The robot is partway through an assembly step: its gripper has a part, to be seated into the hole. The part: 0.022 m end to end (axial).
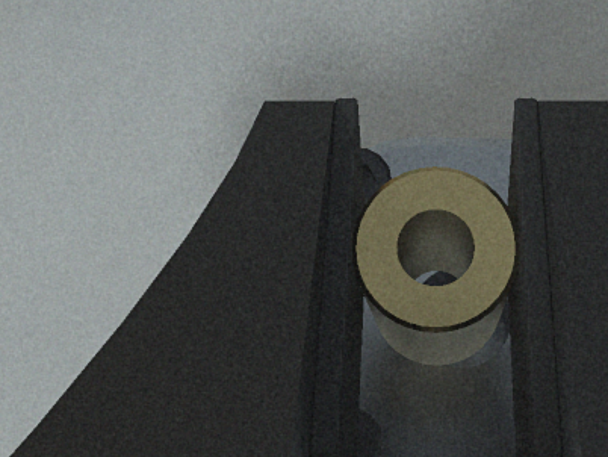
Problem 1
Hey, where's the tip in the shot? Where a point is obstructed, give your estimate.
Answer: (437, 300)
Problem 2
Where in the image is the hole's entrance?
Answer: (461, 316)
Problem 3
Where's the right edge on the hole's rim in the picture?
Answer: (512, 316)
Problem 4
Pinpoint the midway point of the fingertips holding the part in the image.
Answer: (436, 167)
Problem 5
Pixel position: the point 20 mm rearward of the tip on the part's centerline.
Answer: (435, 254)
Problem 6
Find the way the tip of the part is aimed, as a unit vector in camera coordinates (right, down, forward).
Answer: [0.00, 0.23, 0.97]
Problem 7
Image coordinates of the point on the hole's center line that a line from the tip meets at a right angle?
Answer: (468, 272)
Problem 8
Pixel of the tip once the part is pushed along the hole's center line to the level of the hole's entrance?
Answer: (436, 337)
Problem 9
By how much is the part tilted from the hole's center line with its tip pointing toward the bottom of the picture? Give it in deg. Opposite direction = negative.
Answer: +1
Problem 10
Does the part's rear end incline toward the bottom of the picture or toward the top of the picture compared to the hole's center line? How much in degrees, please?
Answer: Up, 1 degree
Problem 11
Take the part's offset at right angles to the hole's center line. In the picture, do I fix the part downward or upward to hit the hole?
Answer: Fix it upward in the picture.
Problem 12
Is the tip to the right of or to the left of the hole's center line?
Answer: Left
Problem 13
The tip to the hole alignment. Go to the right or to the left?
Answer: Right
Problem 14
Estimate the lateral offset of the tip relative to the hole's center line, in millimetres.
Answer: 3 mm
